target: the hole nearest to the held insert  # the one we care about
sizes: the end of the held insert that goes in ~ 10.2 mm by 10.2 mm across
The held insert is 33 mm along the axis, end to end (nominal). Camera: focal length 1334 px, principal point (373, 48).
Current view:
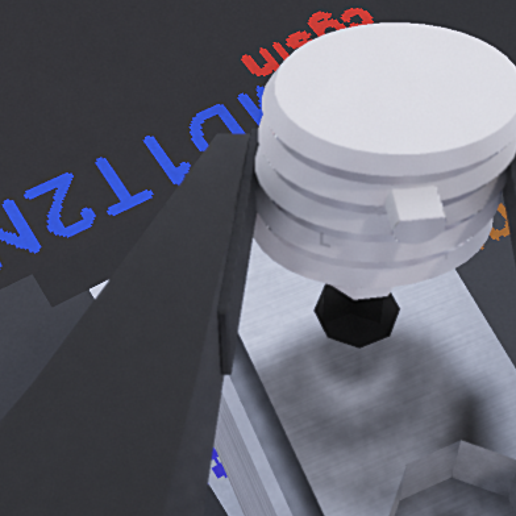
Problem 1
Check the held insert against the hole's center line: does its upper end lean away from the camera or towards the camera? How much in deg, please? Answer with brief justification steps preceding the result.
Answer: If it were straight, the held insert would be seen about 33° from end-on
It's seen about 36° from end-on
Its upper end leans 36 - 33 = 3° away from the camera, so its bottom points towards the camera
Final answer: 3° away
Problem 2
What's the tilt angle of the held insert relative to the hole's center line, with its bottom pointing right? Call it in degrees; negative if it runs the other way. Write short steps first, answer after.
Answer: Bottom at (362, 265)
30 mm back along its center line: (396, 104)
If it were straight, that would be at (379, 110)
The difference has a component of 16.6 px right
At about 9.26 px/mm, that's 16.6 / 9.26 = 1.8 mm
Its upper end leans asin(1.8 / 30) = 3° that way, so its bottom points left
Final answer: -3
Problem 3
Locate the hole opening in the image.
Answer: (357, 309)
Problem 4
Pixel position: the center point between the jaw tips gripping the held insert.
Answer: (381, 155)
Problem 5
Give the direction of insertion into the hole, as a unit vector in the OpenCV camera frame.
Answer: [-0.07, 0.67, 0.74]
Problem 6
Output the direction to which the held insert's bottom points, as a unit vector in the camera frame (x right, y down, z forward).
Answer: [-0.13, 0.69, 0.71]
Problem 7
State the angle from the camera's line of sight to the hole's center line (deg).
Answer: 32
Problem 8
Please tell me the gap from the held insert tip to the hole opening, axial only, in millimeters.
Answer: 10.4
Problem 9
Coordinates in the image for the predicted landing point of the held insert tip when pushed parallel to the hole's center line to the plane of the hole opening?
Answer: (357, 309)
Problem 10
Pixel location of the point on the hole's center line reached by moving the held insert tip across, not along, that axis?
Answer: (362, 265)
